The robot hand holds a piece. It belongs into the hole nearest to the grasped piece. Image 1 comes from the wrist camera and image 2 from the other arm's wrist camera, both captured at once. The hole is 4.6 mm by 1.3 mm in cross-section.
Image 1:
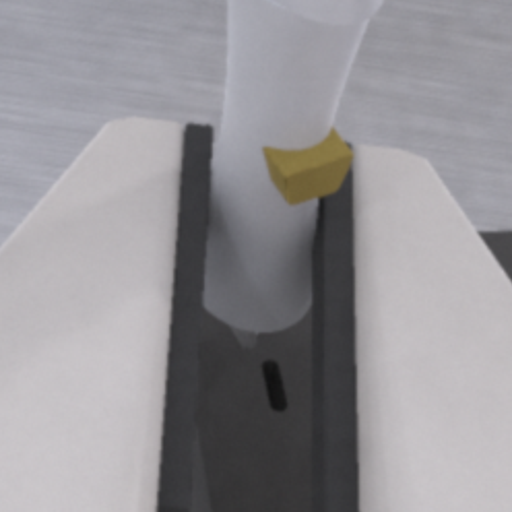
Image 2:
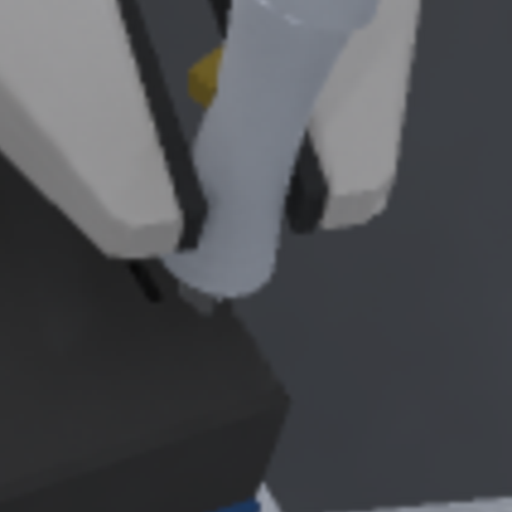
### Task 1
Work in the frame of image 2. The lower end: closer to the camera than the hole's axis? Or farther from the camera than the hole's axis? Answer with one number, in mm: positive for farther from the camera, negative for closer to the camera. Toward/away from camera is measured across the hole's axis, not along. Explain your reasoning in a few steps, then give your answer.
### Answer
Image 2: lower end at (194, 303), hole at (145, 280)
Image 1: lower end at (238, 333), hole at (274, 385)
Let g be the gap along the axis, d the offset away from image 2's camera, and s the offset to the right in image 2
s ≈ 4.2 mm
In image 2 it looks -0.7 mm out along the axis: 0.65 g + 0.76 d - 0.01 s = -0.7
In image 1 it looks 3.0 mm out along the axis: 0.6 g - 0.76 d + 0.27 s = 3.0
Solving: g = 1.0 mm, d = -1.7 mm
Answer: -1.7
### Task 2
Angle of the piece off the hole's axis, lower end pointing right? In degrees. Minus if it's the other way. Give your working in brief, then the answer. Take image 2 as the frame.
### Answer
Lower end at (194, 303)
30 mm back along its center line: (285, 32)
If it were straight, that would be at (279, 34)
The difference has a component of 5.3 px right
At about 14.01 px/mm, that's 5.3 / 14.01 = 0.4 mm
Its top leans asin(0.4 / 30) = 1° that way, so its lower end points left
Answer: -1
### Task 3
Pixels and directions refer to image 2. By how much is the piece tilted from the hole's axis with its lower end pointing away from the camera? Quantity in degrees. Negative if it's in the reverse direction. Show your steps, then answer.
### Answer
If it were straight, the piece would be seen about 40° from end-on
It's seen about 41° from end-on
Its top leans 41 - 40 = 1° farther from the camera, so its lower end points closer to the camera
Answer: -1
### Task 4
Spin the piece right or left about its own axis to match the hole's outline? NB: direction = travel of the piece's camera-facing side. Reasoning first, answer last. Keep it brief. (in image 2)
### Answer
Across its lower end, its midline runs from (180, 291) to (207, 314)
Matched to the hole, that would run from (185, 289) to (202, 317)
So it's rolled about 18° right
Answer: left
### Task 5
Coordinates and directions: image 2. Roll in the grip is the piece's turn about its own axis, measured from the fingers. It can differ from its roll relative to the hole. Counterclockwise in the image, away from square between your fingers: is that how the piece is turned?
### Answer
Yes
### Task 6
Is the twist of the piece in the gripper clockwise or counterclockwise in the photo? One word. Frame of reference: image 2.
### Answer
counterclockwise
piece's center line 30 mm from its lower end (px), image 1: (292, 30)
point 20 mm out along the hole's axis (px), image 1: (318, 201)
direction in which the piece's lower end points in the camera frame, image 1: [-0.07, 0.68, 0.73]
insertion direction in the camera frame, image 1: [-0.08, 0.69, 0.72]
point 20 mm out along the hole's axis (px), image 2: (196, 108)
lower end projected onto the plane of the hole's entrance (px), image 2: (191, 311)
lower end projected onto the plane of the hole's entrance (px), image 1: (236, 341)
